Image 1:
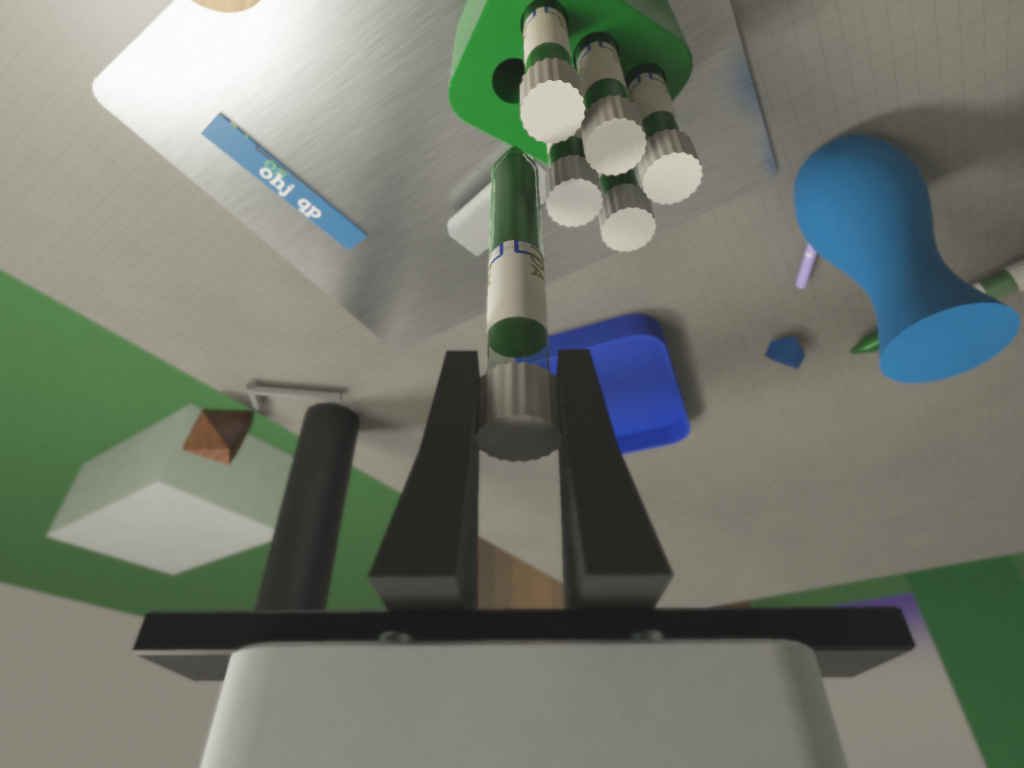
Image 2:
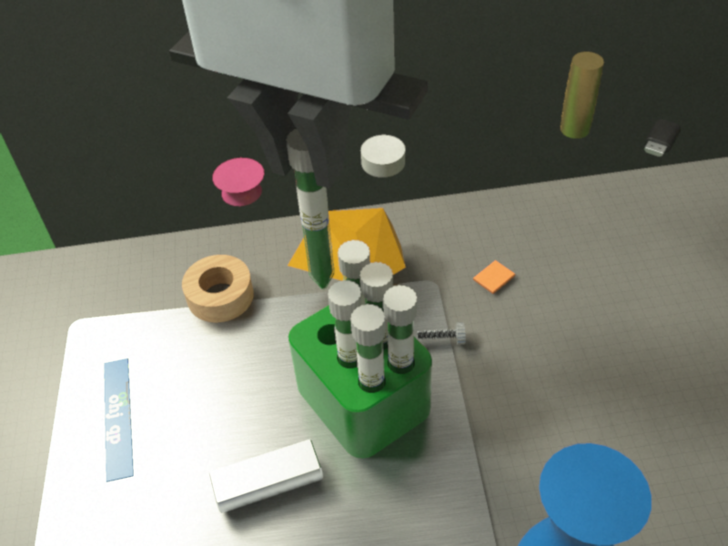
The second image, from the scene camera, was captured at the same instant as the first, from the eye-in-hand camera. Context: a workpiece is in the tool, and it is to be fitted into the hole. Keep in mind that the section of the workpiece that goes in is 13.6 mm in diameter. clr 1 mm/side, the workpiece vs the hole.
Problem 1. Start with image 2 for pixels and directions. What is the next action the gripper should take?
It's lined up and straight, so guide it straight in.
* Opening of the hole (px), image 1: (514, 81)
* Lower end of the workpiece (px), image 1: (514, 151)
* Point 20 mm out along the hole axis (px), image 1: (514, 110)
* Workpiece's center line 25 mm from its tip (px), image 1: (515, 200)
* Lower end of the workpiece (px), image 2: (323, 287)
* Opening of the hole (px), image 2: (330, 334)
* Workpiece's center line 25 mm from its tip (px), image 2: (319, 256)
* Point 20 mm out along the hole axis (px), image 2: (327, 313)
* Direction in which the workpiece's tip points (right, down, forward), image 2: [0.04, 0.66, 0.75]
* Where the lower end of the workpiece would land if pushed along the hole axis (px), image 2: (329, 335)
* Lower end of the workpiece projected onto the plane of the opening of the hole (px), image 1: (513, 84)
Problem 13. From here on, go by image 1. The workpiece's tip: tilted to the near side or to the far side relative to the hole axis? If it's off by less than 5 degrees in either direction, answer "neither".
neither
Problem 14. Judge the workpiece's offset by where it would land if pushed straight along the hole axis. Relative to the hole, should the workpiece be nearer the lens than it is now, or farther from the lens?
Nearer
